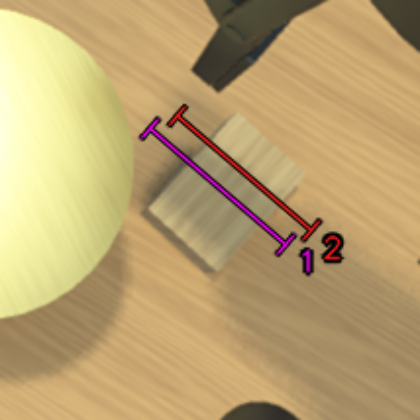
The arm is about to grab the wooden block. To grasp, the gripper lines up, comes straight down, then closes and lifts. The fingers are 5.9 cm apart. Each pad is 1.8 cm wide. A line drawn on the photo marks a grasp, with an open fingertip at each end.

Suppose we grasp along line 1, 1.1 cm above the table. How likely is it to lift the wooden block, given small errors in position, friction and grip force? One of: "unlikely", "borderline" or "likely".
likely
